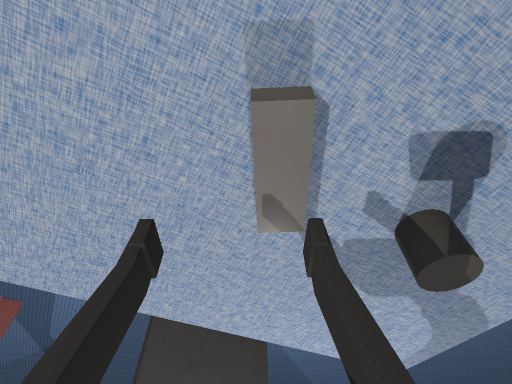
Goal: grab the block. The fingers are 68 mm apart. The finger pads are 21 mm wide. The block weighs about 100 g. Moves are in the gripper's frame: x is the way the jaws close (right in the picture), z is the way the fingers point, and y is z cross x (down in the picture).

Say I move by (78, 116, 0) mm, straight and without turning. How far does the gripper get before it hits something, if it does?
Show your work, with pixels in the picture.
Path of the gripper's tip: (232, 236) to (349, 345)
Height above the table: 109 mm to 109 mm
Nothing is in the way.
Answer: All the way
